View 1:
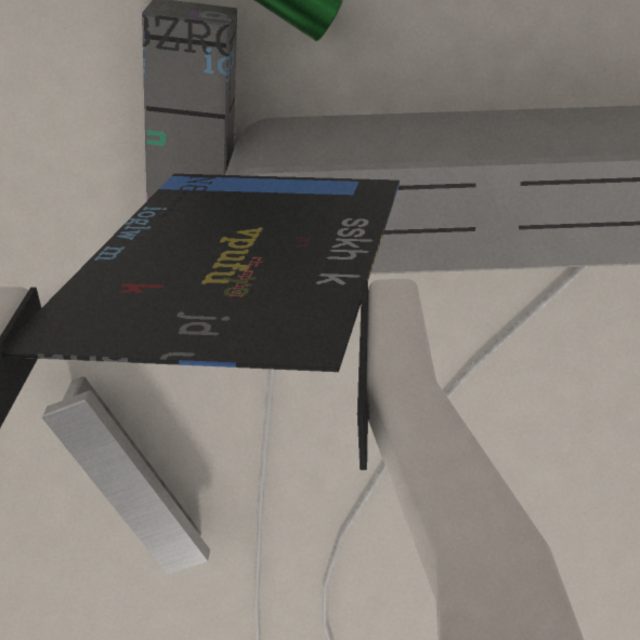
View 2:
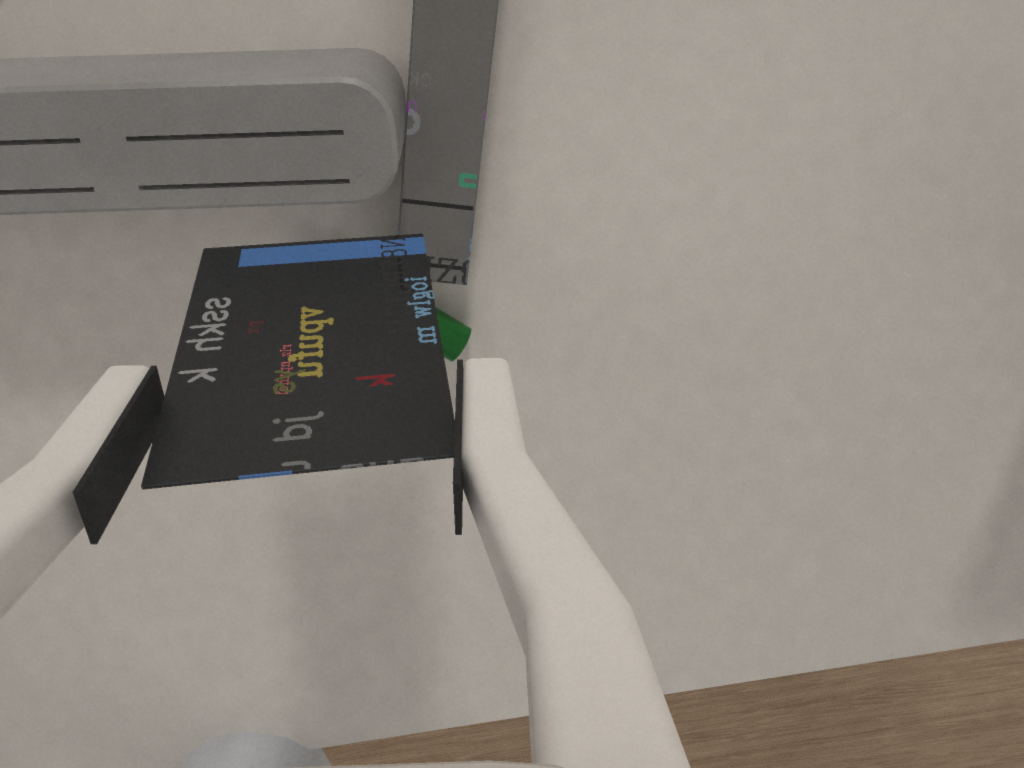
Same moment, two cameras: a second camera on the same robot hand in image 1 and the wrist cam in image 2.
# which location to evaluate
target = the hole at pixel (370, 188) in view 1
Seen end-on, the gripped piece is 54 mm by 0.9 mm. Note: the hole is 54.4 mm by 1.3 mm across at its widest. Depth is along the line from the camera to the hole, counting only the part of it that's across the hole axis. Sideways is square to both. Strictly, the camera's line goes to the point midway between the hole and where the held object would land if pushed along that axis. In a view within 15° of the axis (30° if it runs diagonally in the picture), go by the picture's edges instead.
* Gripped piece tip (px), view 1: [286, 178]
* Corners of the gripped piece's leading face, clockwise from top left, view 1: [179, 173], [393, 179], [393, 183], [180, 176]
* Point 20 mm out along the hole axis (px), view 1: [369, 224]
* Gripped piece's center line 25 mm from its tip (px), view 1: [260, 217]
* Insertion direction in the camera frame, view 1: [-0.04, -0.53, 0.85]
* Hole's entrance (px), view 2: [244, 184]
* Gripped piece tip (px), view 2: [315, 242]
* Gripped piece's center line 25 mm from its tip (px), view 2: [312, 292]
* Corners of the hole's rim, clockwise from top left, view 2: [142, 185], [345, 178], [345, 183], [143, 190]
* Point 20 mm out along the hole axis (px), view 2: [225, 212]
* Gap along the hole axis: 15.0 mm
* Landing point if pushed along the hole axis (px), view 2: [324, 220]
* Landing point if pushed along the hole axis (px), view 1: [291, 153]
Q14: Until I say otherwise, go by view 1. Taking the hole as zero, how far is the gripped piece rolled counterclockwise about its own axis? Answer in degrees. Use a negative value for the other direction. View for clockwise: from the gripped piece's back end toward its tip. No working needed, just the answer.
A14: -1
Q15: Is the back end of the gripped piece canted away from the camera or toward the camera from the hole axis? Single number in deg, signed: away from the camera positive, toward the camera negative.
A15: -4
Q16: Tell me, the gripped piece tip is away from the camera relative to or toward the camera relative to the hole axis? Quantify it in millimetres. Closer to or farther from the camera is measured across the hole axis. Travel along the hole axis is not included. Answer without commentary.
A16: 6.9 mm toward
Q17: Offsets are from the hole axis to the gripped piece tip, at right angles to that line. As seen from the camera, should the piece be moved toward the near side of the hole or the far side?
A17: far
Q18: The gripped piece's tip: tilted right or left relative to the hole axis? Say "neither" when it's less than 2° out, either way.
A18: Right
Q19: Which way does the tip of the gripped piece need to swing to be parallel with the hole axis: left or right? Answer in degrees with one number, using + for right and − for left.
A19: -8
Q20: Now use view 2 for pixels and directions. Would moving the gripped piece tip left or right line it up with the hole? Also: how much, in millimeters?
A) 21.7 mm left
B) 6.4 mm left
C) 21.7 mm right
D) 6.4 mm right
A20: A
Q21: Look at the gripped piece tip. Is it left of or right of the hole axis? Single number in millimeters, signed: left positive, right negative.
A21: -21.7
